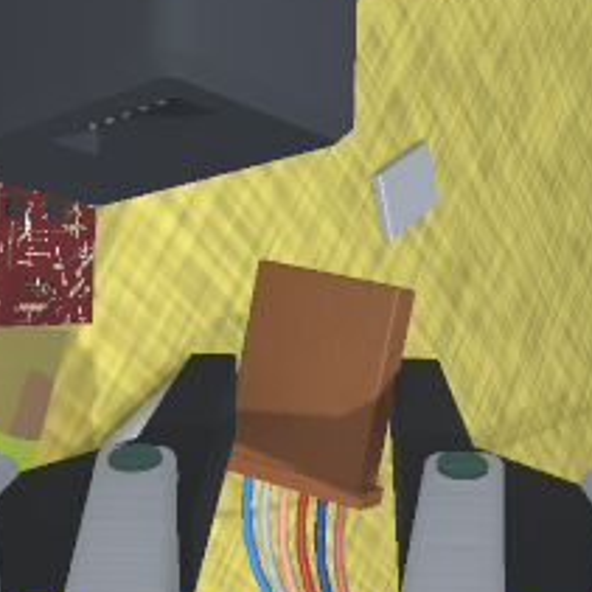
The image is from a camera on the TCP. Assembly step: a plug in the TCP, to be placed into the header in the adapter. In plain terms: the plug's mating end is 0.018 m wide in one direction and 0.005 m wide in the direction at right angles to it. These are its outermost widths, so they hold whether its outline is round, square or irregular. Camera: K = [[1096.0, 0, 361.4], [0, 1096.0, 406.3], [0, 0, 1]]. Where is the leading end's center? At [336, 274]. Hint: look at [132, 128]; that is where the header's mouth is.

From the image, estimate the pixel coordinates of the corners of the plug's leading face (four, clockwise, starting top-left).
[257, 258], [279, 262], [417, 290], [399, 286]
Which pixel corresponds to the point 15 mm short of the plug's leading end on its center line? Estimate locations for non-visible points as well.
[311, 403]
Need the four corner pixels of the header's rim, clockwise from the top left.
[48, 140], [174, 96], [223, 114], [95, 154]
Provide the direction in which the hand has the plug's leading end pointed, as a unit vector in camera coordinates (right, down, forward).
[0.20, -0.97, -0.12]
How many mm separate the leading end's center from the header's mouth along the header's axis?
7.9 mm
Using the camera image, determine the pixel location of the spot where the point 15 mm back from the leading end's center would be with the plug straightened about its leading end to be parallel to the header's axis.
[333, 406]
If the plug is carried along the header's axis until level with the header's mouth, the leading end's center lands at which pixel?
[338, 205]
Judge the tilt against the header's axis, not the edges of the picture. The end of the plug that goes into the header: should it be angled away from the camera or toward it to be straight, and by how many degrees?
Away from the camera, 13°
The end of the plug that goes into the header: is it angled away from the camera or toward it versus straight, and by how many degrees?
Toward the camera, 13°
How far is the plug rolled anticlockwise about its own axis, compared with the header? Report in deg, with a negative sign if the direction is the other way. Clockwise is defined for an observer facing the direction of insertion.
-16
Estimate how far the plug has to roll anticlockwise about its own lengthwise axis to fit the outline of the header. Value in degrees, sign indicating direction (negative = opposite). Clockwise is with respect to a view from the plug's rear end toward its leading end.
16
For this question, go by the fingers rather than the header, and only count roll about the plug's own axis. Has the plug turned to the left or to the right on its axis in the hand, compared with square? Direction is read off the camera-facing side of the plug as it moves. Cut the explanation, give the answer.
left
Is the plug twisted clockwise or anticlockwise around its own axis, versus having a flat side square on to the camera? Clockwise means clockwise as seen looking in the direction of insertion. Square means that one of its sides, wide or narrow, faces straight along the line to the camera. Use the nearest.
anticlockwise
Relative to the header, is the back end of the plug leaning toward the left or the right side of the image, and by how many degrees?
Toward the left side, 9 degrees
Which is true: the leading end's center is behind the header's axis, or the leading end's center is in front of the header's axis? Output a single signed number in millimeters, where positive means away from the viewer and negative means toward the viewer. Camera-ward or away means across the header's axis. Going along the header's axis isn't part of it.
22.2
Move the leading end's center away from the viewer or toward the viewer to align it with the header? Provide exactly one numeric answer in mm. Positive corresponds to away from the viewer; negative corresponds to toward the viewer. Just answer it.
-22.2
